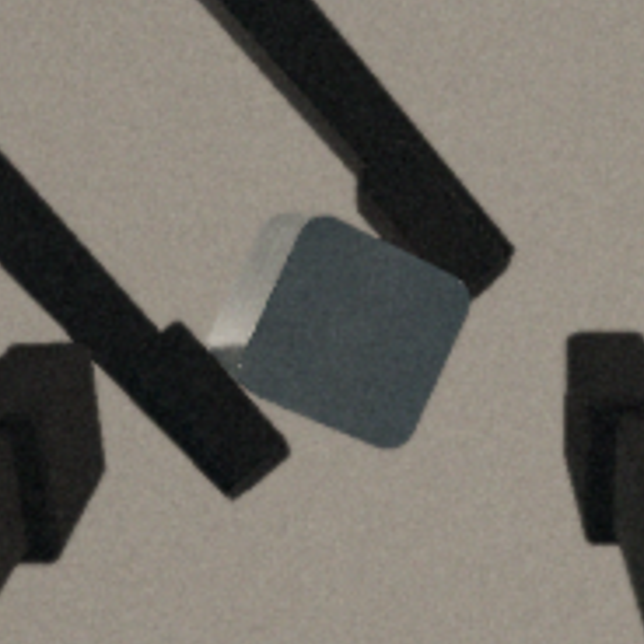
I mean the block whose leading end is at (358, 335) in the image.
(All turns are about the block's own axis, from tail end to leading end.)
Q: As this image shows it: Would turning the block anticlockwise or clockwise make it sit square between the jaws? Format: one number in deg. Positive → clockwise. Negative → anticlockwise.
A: 26
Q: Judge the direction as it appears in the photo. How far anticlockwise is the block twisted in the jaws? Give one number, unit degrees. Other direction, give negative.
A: 26
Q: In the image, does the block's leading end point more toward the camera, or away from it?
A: toward
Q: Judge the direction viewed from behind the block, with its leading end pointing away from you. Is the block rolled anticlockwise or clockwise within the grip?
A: clockwise
